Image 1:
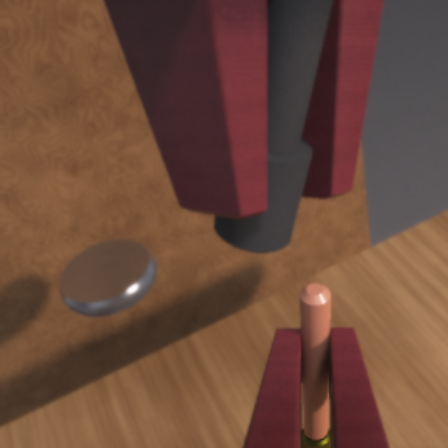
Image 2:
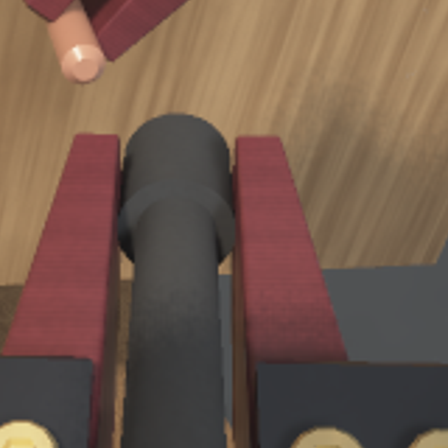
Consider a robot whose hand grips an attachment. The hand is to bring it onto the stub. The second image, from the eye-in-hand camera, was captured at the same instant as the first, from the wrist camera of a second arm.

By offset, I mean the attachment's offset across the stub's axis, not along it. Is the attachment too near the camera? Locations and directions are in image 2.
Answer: No
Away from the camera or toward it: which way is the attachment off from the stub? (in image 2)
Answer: away
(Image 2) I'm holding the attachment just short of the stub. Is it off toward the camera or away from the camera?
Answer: It's off away from the camera.
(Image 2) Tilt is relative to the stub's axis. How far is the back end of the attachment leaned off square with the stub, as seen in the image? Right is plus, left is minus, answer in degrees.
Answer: -13°
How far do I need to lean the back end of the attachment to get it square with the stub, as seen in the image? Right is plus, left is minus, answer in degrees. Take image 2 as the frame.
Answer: 13°
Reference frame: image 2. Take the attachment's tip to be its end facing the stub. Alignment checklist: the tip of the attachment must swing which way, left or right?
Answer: left
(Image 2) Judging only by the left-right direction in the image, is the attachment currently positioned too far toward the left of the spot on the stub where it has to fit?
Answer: No
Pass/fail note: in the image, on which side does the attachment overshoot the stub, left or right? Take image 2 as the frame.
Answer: Right
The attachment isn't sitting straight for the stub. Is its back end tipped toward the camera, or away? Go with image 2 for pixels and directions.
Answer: Toward
